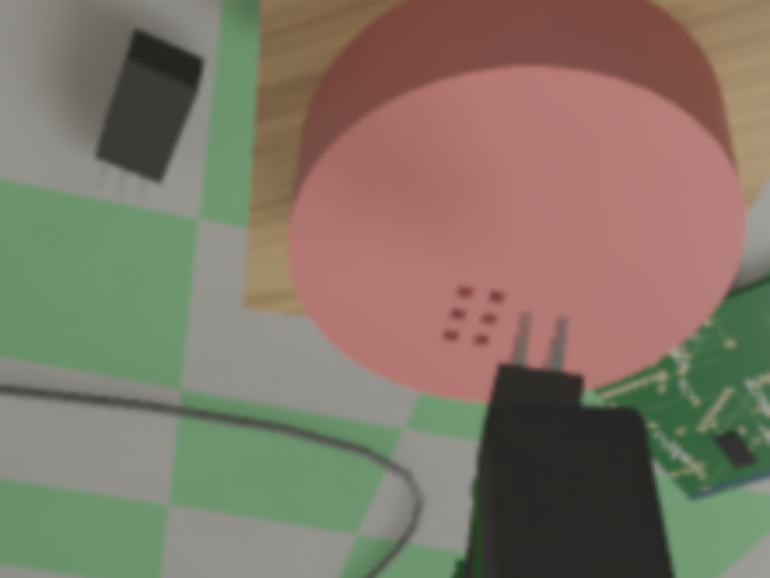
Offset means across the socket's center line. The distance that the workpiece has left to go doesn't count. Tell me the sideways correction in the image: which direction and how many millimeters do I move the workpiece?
Left, 7 mm
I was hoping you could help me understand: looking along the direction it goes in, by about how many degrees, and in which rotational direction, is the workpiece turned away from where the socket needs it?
7° counterclockwise
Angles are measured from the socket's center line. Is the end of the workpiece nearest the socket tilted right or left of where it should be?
right
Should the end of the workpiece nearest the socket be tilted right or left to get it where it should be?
left
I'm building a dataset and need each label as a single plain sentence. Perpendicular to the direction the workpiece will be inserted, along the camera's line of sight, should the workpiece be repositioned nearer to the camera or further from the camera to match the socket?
It should be repositioned further from the camera.
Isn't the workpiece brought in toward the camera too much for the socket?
Yes
